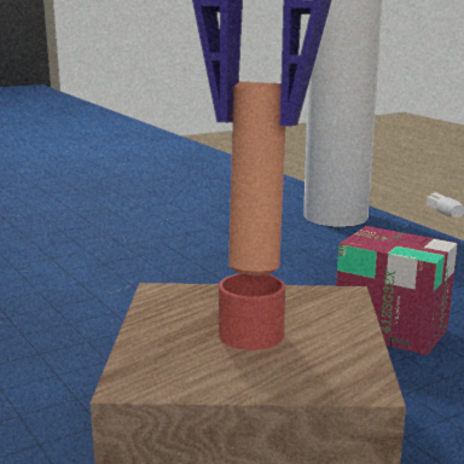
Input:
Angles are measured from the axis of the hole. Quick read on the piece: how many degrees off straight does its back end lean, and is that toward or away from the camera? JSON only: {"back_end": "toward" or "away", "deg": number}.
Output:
{"back_end": "away", "deg": 8}
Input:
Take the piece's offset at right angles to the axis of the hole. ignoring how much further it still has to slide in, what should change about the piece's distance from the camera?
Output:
make it closer
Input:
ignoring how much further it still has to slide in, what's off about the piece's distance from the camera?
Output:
it's too far
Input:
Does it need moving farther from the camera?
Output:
No.
